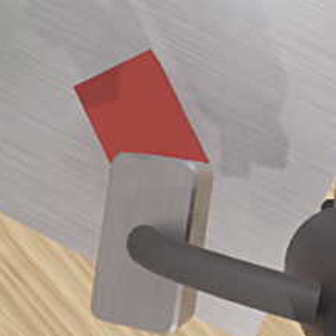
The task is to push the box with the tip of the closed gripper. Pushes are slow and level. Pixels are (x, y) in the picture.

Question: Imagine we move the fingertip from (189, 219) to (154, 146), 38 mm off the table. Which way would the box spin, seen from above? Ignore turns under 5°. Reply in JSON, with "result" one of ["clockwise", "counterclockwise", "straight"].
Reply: {"result": "straight"}
